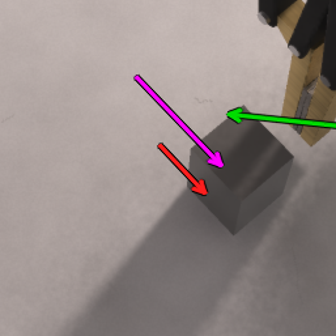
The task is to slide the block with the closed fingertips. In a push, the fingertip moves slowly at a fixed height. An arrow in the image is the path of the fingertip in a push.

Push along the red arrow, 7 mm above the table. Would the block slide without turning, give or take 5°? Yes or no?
No
